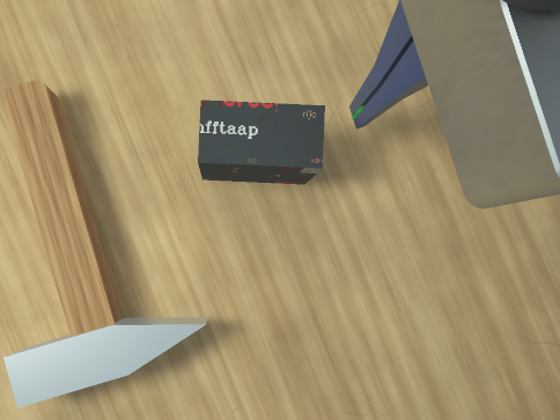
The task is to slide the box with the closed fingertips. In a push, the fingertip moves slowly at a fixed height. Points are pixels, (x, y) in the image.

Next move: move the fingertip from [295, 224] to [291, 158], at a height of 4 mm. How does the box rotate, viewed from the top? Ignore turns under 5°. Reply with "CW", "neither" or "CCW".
CCW
